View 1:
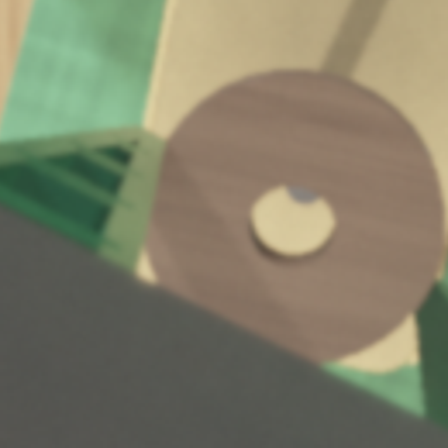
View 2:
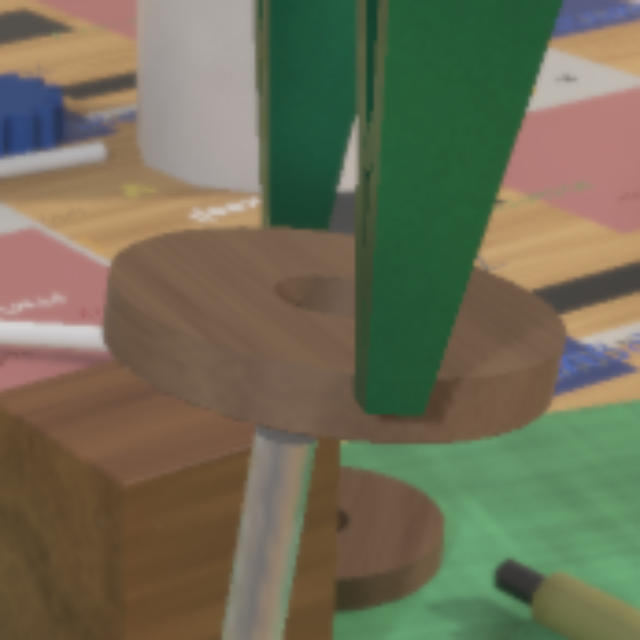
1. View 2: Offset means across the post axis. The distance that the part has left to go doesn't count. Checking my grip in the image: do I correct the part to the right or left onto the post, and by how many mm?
Left, 2.5 mm
